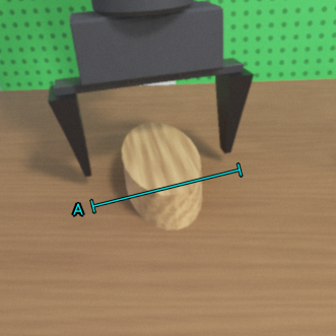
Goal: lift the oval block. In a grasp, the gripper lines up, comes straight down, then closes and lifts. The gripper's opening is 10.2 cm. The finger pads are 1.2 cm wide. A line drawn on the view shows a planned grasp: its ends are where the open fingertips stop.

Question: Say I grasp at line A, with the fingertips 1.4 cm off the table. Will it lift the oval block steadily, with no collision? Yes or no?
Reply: Yes
